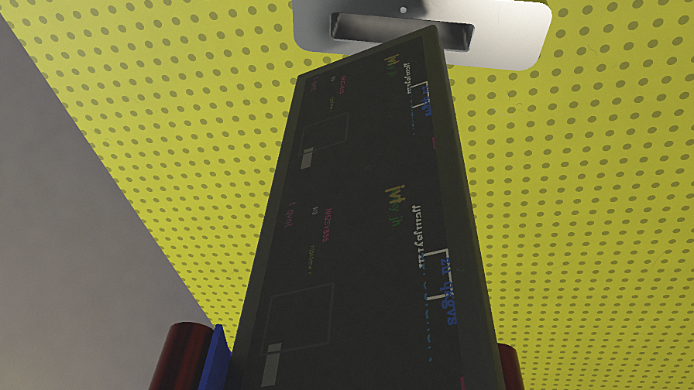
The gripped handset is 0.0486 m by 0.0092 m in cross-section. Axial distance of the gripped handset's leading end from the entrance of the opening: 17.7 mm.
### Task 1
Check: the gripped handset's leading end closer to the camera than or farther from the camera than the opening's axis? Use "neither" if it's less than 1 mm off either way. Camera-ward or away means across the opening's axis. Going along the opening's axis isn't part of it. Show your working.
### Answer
Tip at x=367, y=61, opening at x=400, y=32
Gap along the axis ≈ 17.7 mm
Pushed straight in, it lands at x=371, y=36
Its miss has a component of 7.3 px farther from the camera
Scale that way ≈ 2.66 px/mm
Offset = 7.3 / 2.66 = 2.7 mm
=> Farther

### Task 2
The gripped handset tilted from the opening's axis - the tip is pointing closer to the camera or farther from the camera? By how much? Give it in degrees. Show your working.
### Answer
Tip at x=367, y=61
50 mm back along its center line: x=363, y=162
If it were straight, that would be at x=351, y=161
The difference has a component of 0.2 px farther from the camera
At about 2.96 px/mm, that's 0.2 / 2.96 = 0.1 mm
Its tail end leans asin(0.1 / 50) = 0° that way
=> 0°

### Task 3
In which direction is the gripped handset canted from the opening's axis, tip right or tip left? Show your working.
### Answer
Tip at x=367, y=61
50 mm back along its center line: x=363, y=162
If it were straight, that would be at x=351, y=161
The difference has a component of 12.0 px right
At about 3.94 px/mm, that's 12.0 / 3.94 = 3.0 mm
Its tail end leans asin(3.0 / 50) = 3° that way, so its tip points left
=> Left

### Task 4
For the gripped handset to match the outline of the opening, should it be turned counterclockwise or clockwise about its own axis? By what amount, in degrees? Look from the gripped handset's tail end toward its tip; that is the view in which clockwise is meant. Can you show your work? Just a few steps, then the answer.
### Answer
Across its tip, its midline runs from x=303, y=85 to x=437, y=36
Matched to the opening, that would run from x=295, y=57 to x=440, y=66
So it's rolled about 26° counterclockwise
=> 26° clockwise
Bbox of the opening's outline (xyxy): [330, 12, 474, 51]
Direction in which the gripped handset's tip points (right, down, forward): [0.05, -0.69, 0.72]
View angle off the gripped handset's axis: 30°
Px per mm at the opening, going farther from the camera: 2.7
